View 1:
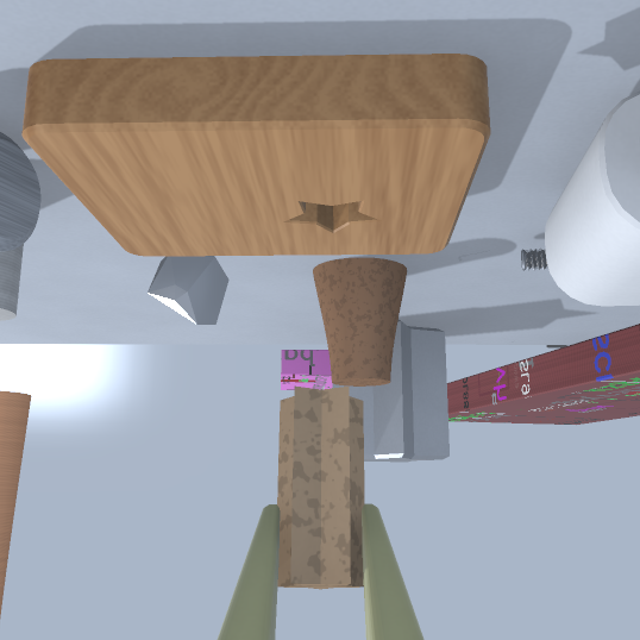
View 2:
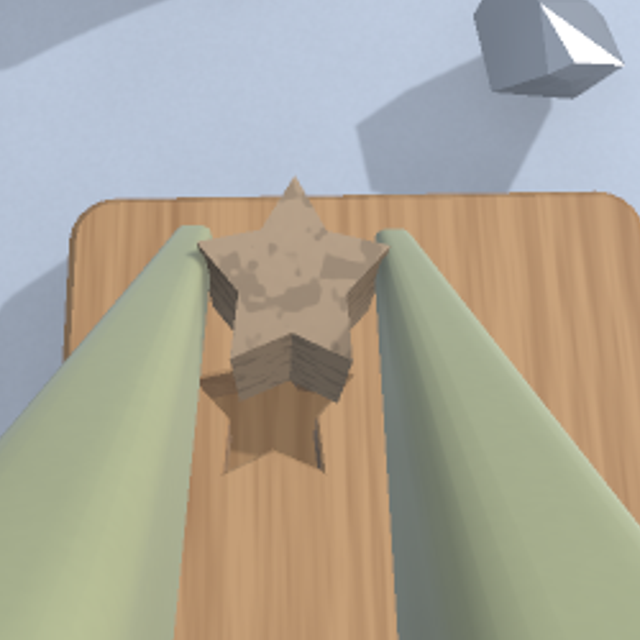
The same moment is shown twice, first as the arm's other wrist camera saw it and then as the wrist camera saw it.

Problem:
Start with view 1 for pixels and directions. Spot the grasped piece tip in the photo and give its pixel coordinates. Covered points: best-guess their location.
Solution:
(321, 396)
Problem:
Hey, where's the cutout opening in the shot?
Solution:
(332, 216)
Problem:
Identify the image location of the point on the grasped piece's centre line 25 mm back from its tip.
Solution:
(320, 565)
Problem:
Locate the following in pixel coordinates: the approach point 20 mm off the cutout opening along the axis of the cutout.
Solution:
(332, 332)
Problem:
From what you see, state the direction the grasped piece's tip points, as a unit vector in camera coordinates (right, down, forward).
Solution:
[0.00, -0.91, 0.41]
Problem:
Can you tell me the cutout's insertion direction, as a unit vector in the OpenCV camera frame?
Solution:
[0.00, -0.97, 0.26]
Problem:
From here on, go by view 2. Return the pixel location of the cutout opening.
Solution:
(272, 403)
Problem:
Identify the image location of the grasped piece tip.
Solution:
(290, 334)
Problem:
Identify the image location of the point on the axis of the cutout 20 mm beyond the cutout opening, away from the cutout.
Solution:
(270, 344)
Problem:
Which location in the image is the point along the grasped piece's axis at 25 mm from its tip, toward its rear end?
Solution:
(292, 282)
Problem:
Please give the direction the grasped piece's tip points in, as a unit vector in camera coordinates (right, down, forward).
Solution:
[-0.02, 0.34, 0.94]
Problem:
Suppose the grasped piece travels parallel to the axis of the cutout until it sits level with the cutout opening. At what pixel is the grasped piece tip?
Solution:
(288, 426)
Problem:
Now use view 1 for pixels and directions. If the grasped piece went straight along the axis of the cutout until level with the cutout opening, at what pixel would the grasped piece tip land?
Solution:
(321, 211)
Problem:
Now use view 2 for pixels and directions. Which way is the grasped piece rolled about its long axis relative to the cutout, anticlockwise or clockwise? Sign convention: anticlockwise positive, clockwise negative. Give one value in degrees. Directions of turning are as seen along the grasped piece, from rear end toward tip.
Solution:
-2.1
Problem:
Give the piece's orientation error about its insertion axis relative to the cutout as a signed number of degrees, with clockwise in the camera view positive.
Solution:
2.1°
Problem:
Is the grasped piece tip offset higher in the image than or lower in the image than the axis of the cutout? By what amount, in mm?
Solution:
lower, 2.4 mm
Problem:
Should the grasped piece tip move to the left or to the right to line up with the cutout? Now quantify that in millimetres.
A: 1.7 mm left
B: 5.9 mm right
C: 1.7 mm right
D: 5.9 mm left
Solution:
A
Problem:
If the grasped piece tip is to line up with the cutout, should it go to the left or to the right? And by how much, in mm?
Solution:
left, 1.7 mm
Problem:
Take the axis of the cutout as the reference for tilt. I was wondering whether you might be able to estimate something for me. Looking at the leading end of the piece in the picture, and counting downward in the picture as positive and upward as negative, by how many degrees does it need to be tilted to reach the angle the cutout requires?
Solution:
+9.3°
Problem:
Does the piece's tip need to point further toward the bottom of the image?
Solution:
Yes
